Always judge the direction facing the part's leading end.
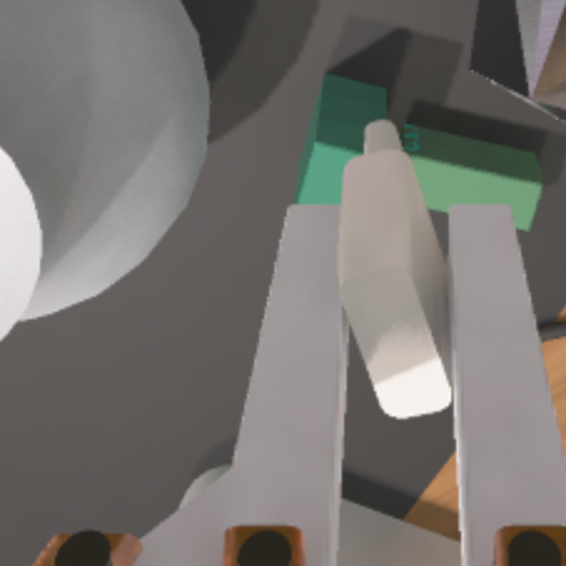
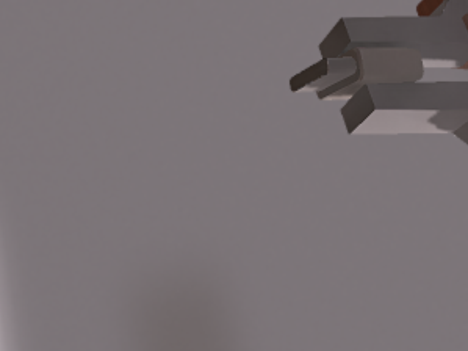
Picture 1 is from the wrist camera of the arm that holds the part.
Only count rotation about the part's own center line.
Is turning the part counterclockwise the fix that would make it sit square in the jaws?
yes
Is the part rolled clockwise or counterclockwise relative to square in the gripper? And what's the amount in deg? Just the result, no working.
clockwise, 15°
